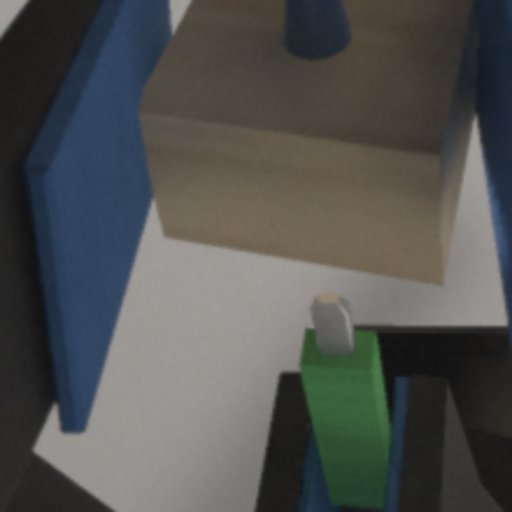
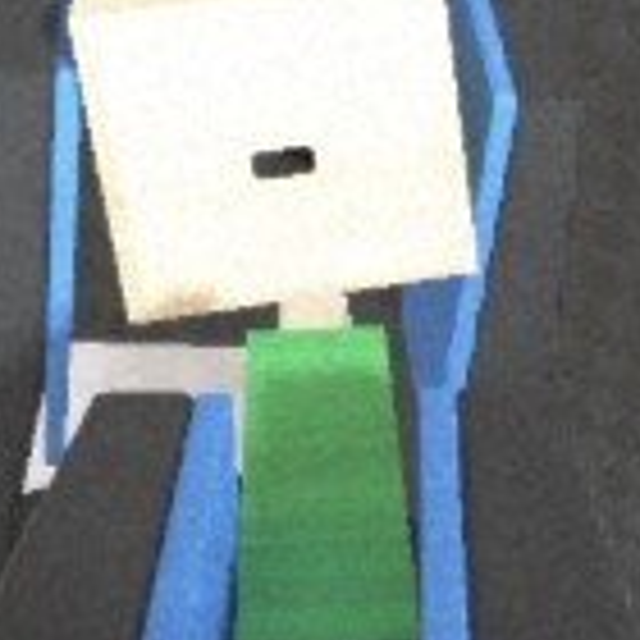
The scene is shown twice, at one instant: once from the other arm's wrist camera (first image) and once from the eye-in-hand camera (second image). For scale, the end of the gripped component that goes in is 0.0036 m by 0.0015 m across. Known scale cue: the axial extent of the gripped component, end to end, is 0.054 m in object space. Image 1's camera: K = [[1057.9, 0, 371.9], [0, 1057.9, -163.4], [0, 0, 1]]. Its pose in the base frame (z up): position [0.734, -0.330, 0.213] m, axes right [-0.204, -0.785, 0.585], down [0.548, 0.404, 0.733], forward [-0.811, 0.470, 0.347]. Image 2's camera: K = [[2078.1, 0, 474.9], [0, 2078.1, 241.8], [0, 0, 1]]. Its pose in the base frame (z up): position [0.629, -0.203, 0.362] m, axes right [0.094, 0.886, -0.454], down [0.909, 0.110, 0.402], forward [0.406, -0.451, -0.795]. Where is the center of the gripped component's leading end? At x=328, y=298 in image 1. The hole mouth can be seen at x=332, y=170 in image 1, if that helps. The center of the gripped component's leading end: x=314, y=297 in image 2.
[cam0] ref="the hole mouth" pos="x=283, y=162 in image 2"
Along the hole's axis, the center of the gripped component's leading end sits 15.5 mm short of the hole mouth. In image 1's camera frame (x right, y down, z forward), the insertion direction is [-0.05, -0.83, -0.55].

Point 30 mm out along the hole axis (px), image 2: x=300, y=384
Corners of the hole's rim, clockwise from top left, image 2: x=247, y=152, x=313, y=142, x=318, y=173, x=252, y=183
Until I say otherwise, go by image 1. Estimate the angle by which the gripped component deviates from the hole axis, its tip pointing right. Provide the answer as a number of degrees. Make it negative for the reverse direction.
-2
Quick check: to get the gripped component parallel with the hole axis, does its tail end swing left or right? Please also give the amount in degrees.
Left, 2 deg
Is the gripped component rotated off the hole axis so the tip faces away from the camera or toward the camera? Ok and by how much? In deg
Toward, 2 deg
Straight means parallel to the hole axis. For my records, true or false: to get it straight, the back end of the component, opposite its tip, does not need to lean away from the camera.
True
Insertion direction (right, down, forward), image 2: [-0.11, -0.40, 0.91]
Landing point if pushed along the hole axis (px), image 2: x=303, y=192
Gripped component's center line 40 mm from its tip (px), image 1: x=365, y=492
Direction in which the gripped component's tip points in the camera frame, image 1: [-0.08, -0.81, -0.58]
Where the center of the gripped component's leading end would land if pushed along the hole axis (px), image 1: x=314, y=189
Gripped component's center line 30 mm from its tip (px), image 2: x=325, y=569
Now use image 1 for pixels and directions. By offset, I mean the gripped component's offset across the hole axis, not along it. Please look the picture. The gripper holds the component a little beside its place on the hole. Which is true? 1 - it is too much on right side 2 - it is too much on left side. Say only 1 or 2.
2
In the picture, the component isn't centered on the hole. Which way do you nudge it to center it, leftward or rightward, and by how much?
Rightward, 2 mm
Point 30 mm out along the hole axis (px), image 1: x=353, y=365
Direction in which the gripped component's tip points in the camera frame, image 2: [-0.09, -0.36, 0.93]
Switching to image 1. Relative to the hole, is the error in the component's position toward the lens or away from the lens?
Toward the lens
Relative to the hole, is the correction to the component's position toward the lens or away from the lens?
Away from the lens
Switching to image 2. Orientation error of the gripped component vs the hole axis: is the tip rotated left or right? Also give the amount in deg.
Right, 1 deg
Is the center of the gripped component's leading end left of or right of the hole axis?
Right
